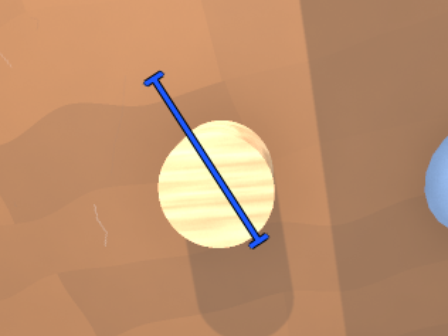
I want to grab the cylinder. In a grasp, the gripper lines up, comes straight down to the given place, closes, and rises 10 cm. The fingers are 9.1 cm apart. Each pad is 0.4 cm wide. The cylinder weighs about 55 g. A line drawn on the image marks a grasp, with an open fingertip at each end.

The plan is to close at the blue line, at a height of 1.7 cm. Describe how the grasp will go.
It's held firmly, and lifts cleanly.
